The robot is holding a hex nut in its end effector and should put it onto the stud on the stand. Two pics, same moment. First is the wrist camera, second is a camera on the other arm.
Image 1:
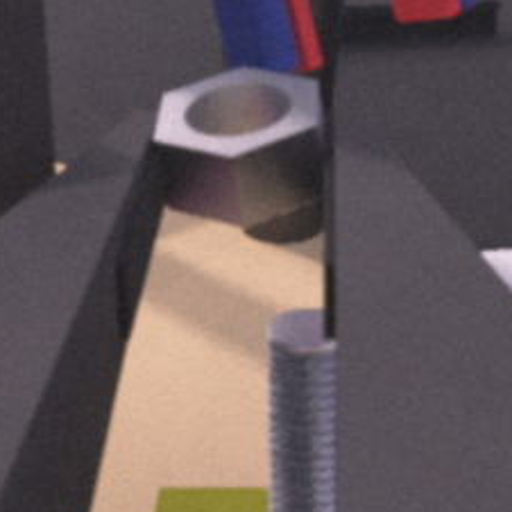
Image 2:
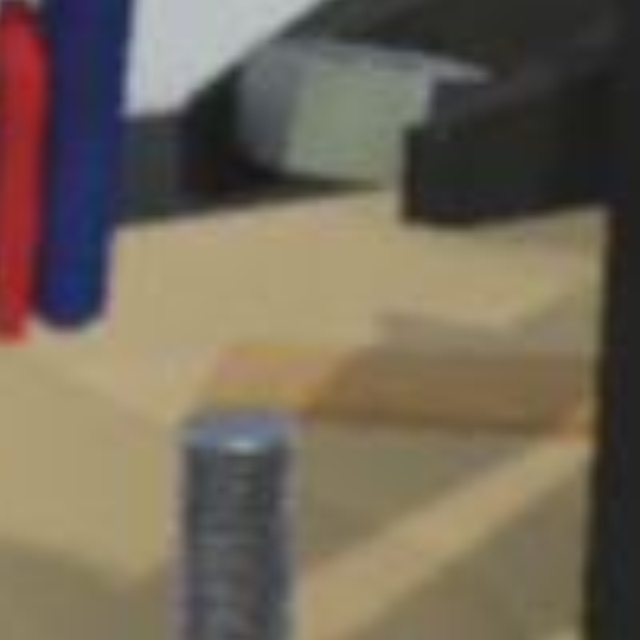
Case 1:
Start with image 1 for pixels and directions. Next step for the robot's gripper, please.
Swing the hex nut's top 6.5° right and 8.2° to the far side, pivoting on its bottom. Move the hex nut 6.3 mm right and 6.3 mm to the far side. Then guide it straight on.
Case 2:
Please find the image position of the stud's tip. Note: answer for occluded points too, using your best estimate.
[309, 326]
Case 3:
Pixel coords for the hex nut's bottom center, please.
[249, 180]
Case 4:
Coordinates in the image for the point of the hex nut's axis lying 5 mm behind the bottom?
[242, 139]
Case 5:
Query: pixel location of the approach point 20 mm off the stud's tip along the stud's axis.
[308, 162]
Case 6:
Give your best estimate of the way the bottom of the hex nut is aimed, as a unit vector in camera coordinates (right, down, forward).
[0.11, 0.87, 0.49]
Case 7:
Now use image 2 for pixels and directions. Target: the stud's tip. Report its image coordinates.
[235, 424]
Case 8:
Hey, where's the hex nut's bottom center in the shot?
[347, 166]
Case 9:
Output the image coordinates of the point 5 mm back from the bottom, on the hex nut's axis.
[360, 103]
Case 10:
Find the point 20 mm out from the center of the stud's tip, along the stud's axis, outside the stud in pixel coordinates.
[236, 183]
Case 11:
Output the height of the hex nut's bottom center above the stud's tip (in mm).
20.7
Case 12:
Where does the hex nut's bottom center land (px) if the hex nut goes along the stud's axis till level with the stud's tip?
[342, 415]
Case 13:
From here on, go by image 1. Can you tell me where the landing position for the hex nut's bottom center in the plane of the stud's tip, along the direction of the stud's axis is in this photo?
[252, 355]
